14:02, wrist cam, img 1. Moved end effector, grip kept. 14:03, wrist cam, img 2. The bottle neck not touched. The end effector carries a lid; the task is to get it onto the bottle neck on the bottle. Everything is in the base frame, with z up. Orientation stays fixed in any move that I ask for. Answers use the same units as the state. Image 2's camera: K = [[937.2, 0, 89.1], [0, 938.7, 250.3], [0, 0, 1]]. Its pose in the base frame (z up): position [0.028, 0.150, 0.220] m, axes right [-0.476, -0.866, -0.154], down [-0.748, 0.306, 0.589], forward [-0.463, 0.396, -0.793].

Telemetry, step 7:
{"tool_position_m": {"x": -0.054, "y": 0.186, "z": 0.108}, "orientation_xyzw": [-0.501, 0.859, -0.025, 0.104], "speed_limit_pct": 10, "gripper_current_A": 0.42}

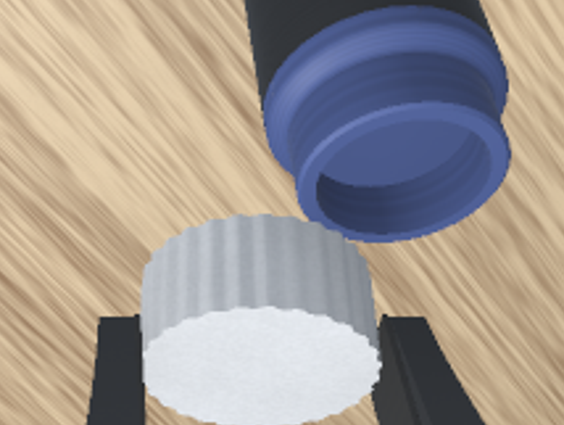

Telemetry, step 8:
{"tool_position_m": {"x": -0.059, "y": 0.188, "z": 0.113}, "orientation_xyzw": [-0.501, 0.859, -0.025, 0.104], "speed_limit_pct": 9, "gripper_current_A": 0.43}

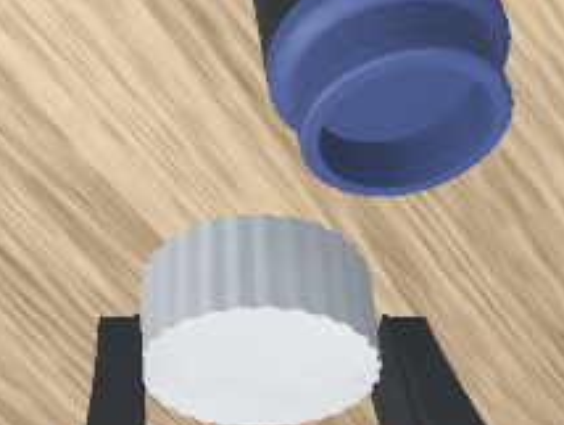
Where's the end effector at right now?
{"x": -0.059, "y": 0.188, "z": 0.113}
